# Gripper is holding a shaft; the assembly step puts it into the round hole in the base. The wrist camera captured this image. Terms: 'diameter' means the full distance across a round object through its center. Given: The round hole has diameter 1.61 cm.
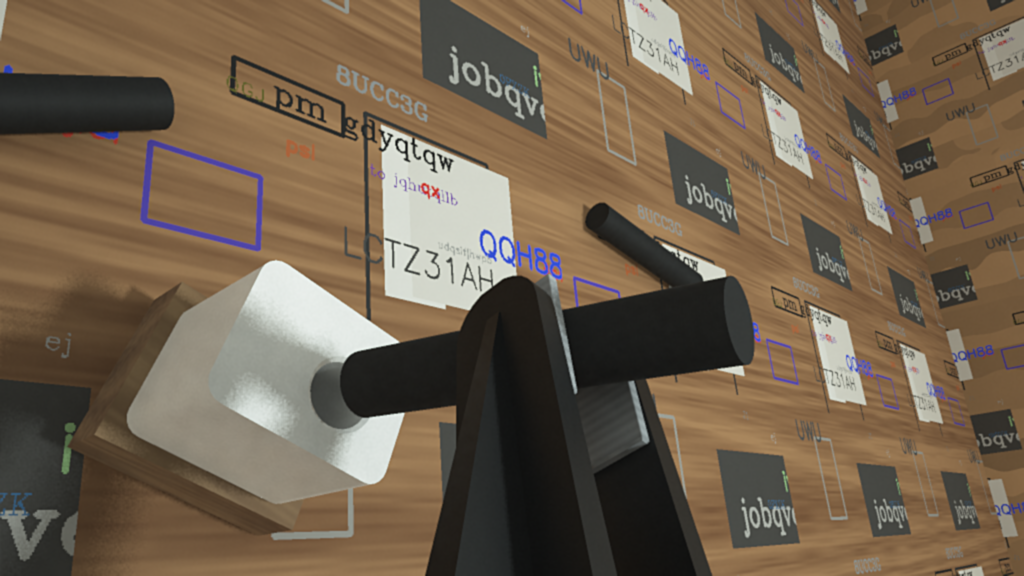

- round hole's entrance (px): [342, 394]
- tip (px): [364, 384]
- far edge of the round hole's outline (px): [368, 385]
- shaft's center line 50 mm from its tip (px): [557, 351]
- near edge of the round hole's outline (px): [315, 403]
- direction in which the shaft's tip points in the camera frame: [-0.83, 0.19, 0.52]
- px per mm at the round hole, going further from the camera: 3.5
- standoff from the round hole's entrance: 11 mm
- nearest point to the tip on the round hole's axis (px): [372, 384]
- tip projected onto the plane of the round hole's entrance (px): [335, 394]

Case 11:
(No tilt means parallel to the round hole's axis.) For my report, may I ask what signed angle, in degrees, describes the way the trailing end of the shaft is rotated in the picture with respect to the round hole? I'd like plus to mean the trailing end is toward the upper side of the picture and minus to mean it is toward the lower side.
-7°

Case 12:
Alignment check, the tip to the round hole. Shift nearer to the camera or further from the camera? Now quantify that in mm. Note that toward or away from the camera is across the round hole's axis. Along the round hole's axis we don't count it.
further, 2 mm

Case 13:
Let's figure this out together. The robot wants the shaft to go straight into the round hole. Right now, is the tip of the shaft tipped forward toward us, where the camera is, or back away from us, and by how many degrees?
Forward toward us, 8 degrees.

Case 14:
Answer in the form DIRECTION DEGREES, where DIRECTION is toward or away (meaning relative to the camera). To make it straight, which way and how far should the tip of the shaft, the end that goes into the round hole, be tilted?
away 8
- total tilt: 11 degrees
